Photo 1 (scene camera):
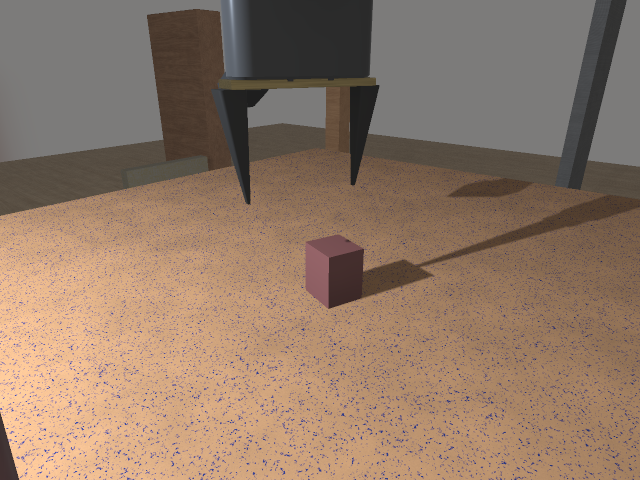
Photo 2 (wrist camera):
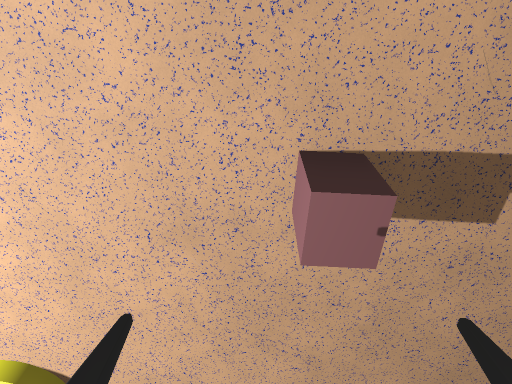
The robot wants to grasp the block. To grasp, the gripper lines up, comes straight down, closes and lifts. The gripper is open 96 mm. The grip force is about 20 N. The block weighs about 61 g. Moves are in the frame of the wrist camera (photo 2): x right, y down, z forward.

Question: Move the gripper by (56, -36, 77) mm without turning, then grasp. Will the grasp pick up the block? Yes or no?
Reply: Yes

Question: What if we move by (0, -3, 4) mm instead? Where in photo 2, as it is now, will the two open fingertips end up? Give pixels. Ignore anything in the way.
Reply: (137, 301) and (449, 305)

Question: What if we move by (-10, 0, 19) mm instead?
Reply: (124, 296) and (393, 299)

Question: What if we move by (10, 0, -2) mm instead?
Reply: (162, 320) and (498, 325)

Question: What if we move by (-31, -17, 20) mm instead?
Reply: (67, 249) and (334, 251)

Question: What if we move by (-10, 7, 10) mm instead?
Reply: (115, 327) and (407, 331)
